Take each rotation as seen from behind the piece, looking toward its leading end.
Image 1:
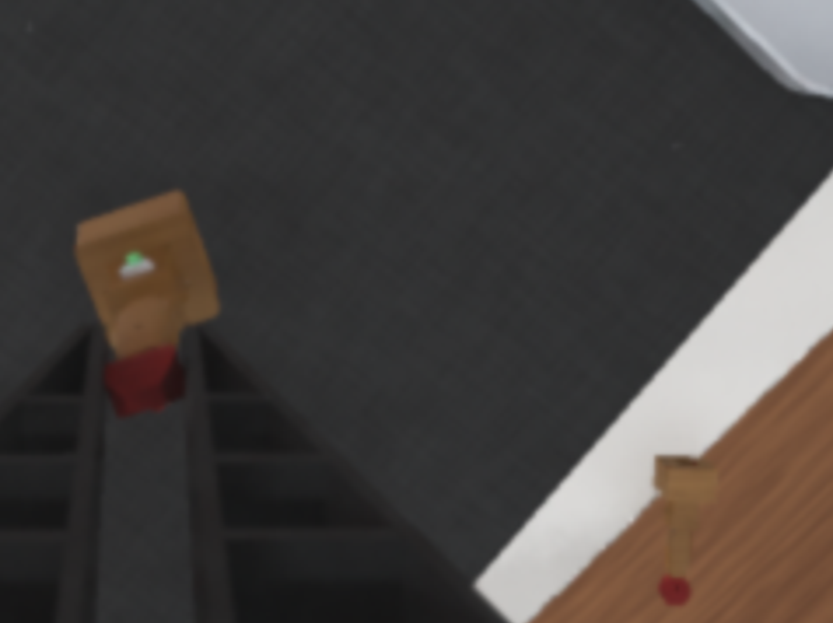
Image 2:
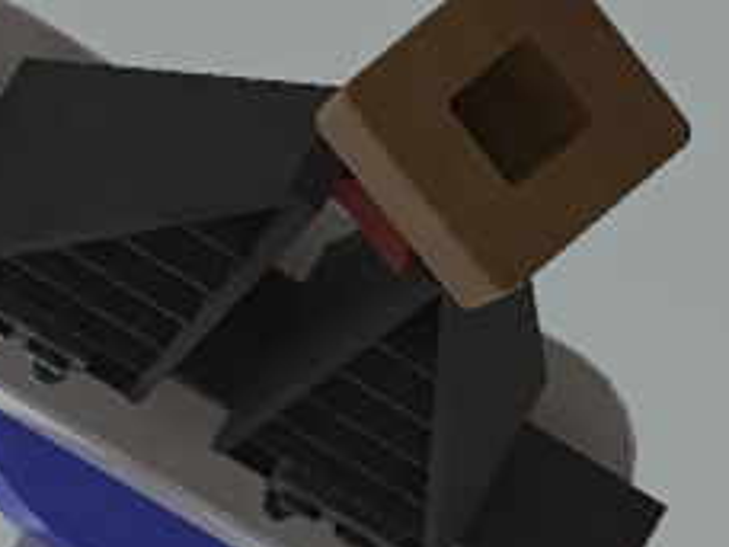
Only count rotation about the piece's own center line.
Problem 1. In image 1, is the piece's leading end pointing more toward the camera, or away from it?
Away
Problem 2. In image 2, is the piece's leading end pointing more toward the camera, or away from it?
Toward
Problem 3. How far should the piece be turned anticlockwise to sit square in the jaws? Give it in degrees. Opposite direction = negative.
-20
